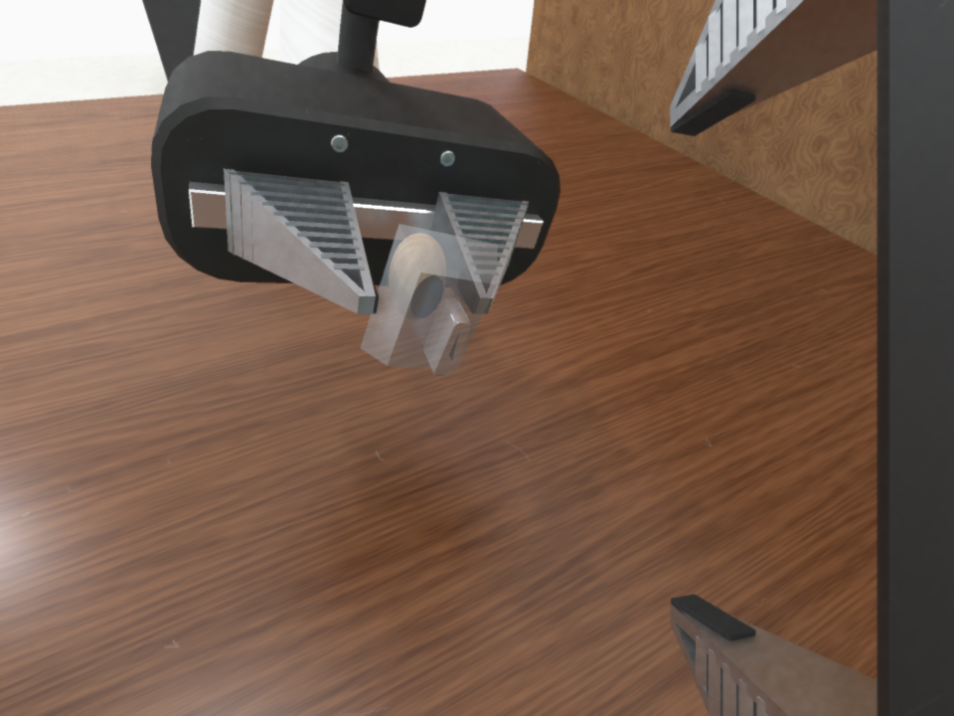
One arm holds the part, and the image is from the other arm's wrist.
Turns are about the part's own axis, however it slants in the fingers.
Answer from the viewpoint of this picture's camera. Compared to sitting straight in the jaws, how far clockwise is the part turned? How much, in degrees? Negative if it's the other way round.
7.7
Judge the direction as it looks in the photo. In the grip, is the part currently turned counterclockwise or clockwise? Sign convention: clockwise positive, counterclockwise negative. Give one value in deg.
7.7
